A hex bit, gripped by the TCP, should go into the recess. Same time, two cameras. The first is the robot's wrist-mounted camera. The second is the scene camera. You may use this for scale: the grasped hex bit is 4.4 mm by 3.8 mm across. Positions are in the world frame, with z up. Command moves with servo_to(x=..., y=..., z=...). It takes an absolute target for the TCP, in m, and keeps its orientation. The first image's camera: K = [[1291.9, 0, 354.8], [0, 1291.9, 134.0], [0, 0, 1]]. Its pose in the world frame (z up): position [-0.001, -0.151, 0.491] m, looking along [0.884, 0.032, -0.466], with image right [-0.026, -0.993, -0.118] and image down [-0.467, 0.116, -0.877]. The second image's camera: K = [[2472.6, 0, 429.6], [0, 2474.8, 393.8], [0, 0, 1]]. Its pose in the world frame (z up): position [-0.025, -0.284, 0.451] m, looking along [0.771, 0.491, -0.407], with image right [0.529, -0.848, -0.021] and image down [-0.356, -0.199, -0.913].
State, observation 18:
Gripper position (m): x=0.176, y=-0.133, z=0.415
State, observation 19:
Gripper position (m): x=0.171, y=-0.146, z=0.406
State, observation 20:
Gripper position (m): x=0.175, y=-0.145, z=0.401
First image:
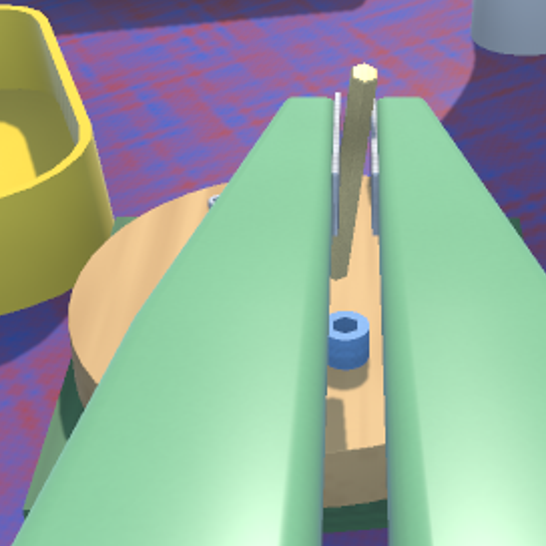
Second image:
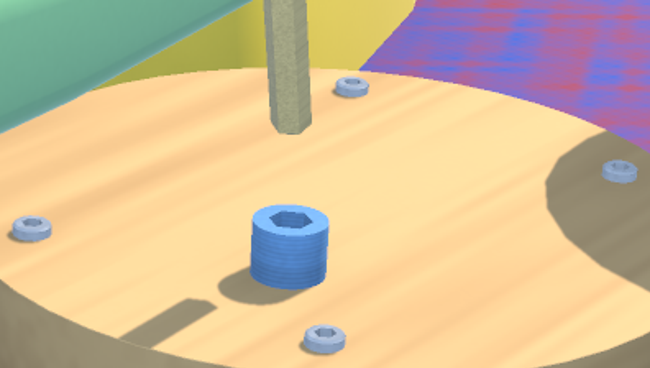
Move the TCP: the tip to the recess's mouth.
servo_to(x=0.174, y=-0.145, z=0.391)
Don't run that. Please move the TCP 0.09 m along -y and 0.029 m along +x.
servo_to(x=0.204, y=-0.235, z=0.401)
